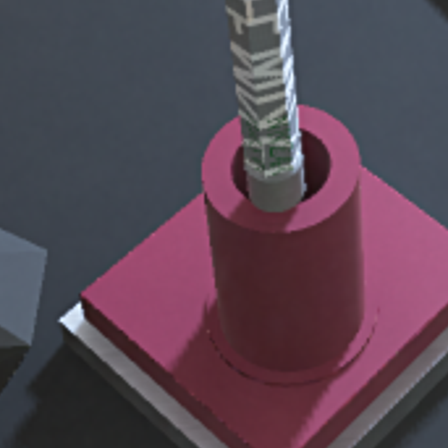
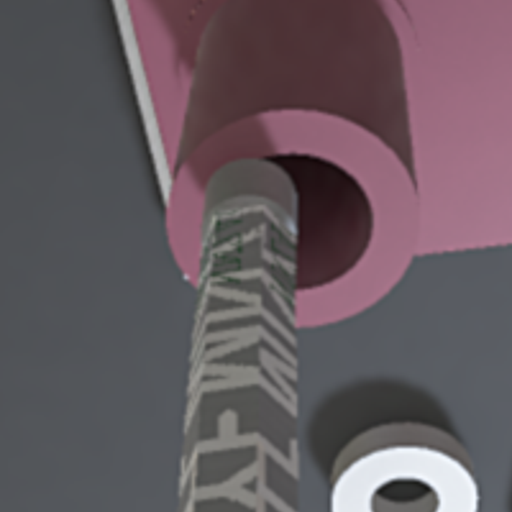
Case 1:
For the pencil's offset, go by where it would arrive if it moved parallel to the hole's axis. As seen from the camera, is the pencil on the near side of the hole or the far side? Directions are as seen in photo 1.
near
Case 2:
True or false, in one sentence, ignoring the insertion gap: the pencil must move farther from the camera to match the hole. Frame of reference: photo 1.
True, it must move farther from the camera.
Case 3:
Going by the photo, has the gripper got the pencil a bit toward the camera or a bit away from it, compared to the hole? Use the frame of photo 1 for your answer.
A bit toward the camera, 5 mm.
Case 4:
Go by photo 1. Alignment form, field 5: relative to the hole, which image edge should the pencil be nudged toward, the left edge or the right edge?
Right edge
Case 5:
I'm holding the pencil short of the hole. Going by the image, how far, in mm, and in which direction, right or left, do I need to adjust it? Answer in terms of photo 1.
1 mm, right
